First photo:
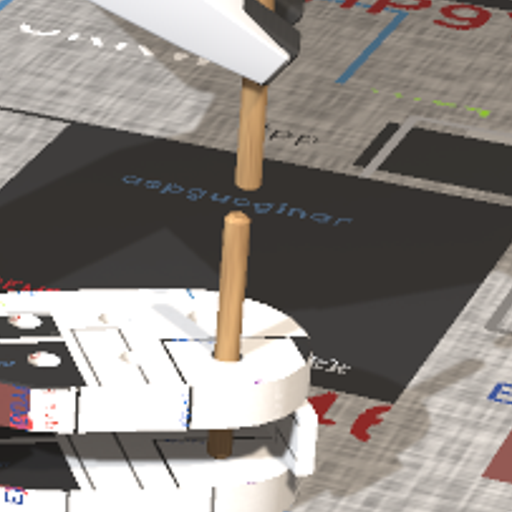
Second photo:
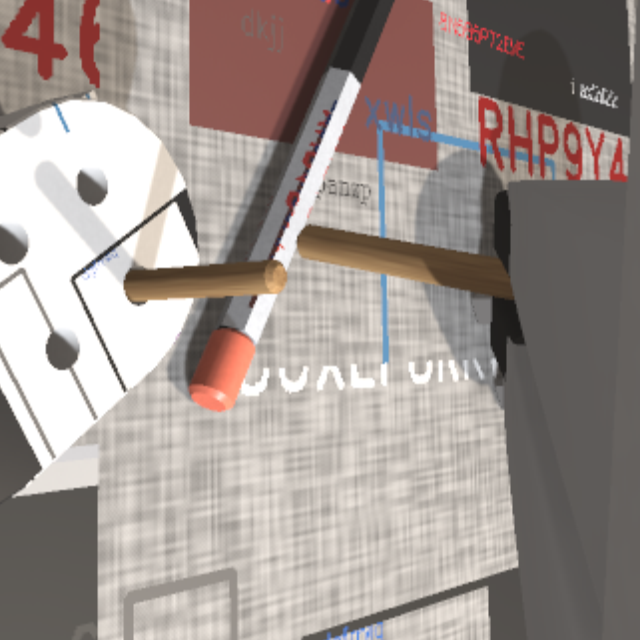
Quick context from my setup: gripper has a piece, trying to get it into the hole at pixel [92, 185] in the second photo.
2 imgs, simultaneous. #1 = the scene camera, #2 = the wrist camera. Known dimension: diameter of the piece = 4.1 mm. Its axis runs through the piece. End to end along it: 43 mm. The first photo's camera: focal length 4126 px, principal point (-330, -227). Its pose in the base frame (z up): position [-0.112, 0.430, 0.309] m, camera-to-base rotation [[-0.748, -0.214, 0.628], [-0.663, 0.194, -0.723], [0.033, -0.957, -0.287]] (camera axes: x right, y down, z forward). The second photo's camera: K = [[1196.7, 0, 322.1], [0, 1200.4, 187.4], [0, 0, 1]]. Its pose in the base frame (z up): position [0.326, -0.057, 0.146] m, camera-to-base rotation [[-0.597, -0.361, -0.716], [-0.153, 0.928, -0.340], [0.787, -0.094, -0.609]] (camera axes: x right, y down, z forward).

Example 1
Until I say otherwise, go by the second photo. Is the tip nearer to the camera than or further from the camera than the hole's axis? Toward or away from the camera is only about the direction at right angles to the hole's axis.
further

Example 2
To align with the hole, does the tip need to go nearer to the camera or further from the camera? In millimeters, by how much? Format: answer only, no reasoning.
6.8 mm nearer

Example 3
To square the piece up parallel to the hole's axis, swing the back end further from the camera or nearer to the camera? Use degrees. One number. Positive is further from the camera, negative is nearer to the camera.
-1

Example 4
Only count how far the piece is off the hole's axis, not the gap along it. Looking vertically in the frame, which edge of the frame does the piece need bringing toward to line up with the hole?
The top edge

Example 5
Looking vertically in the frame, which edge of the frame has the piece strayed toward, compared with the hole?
The bottom edge

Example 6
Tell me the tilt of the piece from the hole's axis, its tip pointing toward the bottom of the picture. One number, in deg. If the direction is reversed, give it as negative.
-13

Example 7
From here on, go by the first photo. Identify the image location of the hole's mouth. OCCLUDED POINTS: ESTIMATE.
(203, 317)

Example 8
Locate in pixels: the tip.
(248, 186)

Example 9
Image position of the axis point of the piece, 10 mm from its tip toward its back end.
(251, 135)

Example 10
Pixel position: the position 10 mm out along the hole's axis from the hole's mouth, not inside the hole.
(208, 261)

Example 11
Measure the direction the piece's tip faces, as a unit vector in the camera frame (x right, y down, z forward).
[0.01, 0.87, 0.49]

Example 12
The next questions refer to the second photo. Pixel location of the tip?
(303, 240)

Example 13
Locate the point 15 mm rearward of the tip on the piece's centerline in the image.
(408, 260)

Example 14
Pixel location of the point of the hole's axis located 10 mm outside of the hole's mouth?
(146, 177)

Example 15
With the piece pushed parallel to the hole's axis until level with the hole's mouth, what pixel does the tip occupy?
(139, 254)

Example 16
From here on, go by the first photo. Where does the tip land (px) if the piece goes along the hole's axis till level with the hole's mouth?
(235, 346)

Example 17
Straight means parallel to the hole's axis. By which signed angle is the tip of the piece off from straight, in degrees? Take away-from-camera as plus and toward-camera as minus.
+13°

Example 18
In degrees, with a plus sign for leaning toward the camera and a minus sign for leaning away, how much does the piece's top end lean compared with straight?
+13°
